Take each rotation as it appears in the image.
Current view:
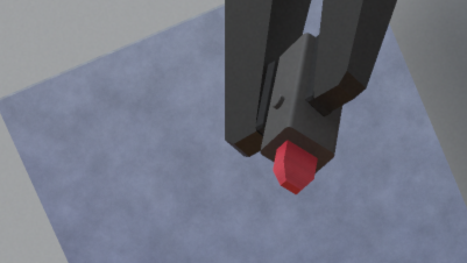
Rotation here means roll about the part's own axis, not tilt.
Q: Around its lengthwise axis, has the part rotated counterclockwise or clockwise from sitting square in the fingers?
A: Counterclockwise
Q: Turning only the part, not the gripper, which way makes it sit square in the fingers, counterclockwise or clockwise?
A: Clockwise
